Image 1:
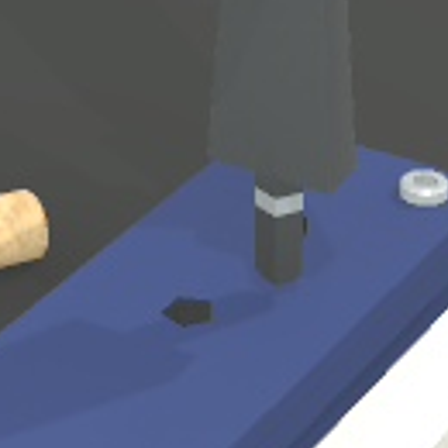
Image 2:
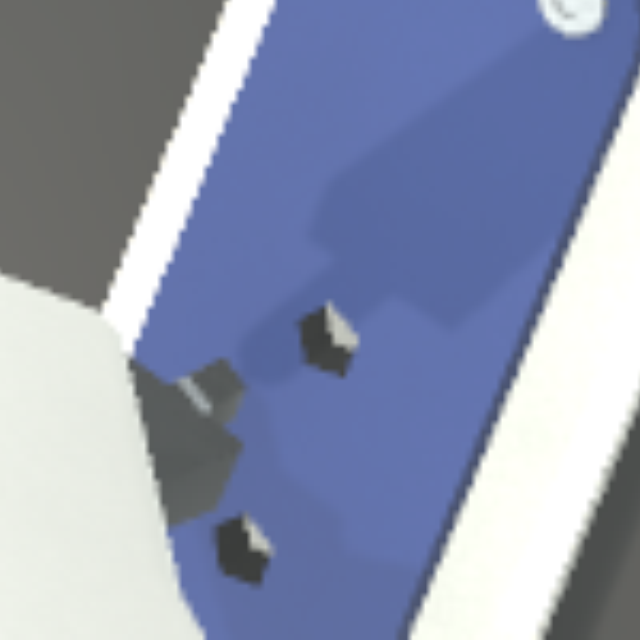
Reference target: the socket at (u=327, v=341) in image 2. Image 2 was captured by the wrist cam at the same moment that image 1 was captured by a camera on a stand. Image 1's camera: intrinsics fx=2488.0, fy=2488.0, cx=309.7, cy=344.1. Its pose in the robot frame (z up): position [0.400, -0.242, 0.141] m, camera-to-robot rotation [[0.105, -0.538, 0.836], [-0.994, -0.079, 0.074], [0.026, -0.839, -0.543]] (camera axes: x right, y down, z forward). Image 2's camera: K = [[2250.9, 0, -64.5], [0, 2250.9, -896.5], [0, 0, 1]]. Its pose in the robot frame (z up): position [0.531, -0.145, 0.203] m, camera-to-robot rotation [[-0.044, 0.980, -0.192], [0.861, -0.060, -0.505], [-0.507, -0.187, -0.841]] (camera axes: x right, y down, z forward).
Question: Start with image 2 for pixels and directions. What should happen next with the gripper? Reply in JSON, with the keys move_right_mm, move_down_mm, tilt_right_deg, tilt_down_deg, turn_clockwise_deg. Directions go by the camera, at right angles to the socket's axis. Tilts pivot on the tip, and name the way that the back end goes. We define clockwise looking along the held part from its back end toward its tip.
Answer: {"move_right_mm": 7.9, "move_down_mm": -4.0, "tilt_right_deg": 0, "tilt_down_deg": 4, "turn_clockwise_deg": 0}
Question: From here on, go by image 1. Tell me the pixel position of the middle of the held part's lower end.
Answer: (279,275)
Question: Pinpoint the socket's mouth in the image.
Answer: (189,311)
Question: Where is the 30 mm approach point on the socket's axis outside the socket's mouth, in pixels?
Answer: (189,14)
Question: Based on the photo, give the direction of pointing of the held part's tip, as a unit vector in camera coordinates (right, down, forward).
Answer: [-0.02, 0.80, 0.60]
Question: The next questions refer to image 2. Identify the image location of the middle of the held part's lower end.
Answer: (226,385)
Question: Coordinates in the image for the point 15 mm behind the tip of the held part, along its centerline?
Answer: (145,430)
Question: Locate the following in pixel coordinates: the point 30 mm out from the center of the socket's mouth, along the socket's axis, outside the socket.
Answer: (168,462)
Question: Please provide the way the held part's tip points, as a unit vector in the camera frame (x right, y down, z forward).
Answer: [0.51, 0.25, 0.83]
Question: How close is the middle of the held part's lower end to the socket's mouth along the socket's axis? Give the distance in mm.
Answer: 2 mm
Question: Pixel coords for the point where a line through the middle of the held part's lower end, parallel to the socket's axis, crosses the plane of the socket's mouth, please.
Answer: (235,378)
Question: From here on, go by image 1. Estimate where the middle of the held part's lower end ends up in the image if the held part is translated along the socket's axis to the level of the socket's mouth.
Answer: (278,293)
